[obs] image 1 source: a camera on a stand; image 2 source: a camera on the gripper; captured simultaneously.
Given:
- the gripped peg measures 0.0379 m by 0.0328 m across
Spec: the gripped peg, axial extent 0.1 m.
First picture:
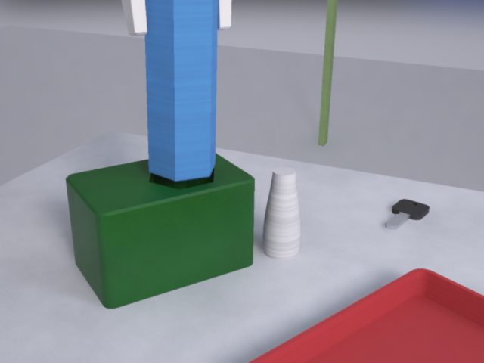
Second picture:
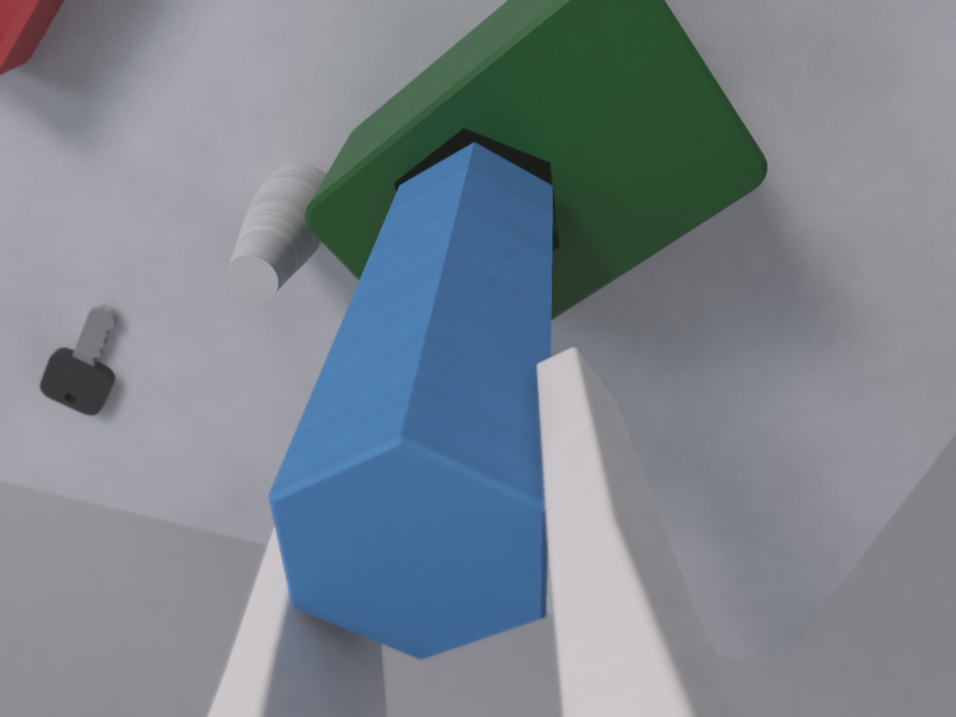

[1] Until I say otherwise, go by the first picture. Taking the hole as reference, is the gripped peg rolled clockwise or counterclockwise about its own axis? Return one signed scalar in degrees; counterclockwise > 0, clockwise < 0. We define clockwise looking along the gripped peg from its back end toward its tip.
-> -7

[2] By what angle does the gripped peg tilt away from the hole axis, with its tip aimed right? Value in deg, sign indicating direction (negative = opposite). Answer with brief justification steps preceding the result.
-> Tip at (182, 168)
50 mm back along its center line: (182, 78)
If it were straight, that would be at (180, 78)
The difference has a component of 2.3 px right
At about 1.97 px/mm, that's 2.3 / 1.97 = 1.2 mm
Its back end leans asin(1.2 / 50) = 1° that way, so its tip points left
=> -1

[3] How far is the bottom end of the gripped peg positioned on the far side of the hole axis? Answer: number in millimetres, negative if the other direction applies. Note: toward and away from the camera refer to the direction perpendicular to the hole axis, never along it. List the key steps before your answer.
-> The first picture: tip at (182, 168), hole at (182, 174)
The second picture: tip at (477, 225), hole at (478, 215)
Let g be the gap along the axis, d the offset away from the first picture's camera, and s the offset to the right in the first picture
s ≈ 0.3 mm
In the first picture it looks 3.3 mm out along the axis: 0.92 g + 0.39 d = 3.3
In the second picture it looks 2.2 mm out along the axis: 0.39 g + 0.86 d + 0.33 s = 2.2
Solving: g = 3.2 mm, d = 1.0 mm
=> 1.0
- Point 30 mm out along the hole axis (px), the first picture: (180, 122)
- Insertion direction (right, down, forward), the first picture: [-0.01, 0.92, 0.40]
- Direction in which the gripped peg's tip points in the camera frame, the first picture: [-0.03, 0.92, 0.40]
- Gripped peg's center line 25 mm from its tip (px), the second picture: (466, 277)
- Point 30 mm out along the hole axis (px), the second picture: (469, 276)
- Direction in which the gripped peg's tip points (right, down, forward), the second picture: [0.08, -0.54, 0.84]
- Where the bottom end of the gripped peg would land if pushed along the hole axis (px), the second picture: (477, 219)
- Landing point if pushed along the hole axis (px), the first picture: (183, 173)

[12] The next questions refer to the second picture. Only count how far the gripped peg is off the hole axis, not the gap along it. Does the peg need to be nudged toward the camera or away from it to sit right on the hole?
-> Toward it

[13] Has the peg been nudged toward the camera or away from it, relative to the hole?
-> Away from it
